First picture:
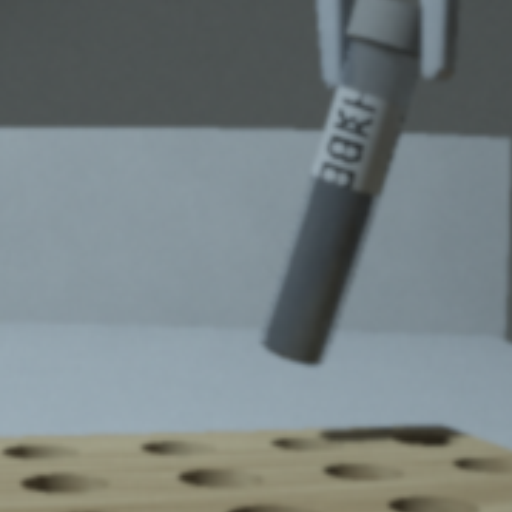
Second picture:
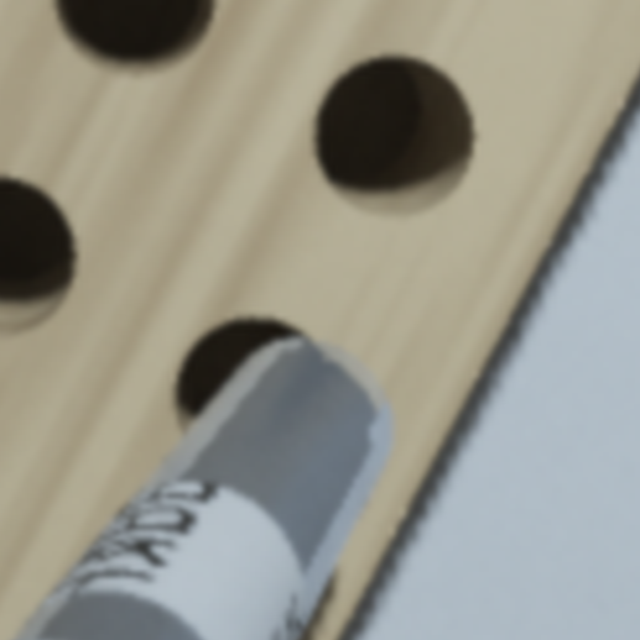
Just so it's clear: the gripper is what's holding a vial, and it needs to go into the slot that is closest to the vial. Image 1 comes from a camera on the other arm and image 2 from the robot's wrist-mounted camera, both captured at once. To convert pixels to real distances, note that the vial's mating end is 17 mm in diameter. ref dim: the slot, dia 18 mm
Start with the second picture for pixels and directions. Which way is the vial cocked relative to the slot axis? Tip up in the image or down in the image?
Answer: Up
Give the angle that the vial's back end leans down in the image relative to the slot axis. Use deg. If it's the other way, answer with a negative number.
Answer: +5
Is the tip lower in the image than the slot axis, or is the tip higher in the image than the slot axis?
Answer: Higher
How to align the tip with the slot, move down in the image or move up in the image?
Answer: Down
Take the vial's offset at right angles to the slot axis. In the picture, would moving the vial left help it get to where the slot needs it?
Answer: Yes
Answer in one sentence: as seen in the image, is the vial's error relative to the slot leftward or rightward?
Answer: Its error is rightward.
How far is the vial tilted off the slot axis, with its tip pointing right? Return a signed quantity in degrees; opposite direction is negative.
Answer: +17
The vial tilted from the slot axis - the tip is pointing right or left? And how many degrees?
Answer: Right, 17 degrees
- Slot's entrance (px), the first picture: (307, 444)
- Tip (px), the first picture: (291, 353)
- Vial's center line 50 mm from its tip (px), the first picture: (355, 155)
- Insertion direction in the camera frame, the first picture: [-0.01, 0.99, 0.12]
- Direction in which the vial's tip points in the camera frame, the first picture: [-0.26, 0.92, 0.29]
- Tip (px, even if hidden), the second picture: (310, 420)
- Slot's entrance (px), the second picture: (255, 397)
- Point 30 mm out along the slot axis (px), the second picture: (277, 468)
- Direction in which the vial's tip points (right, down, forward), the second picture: [0.30, -0.08, 0.95]
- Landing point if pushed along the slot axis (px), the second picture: (290, 372)
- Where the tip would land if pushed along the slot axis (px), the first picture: (287, 443)
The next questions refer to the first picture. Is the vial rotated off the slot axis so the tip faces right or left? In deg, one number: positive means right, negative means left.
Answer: -16
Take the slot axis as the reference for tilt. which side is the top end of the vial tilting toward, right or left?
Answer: right
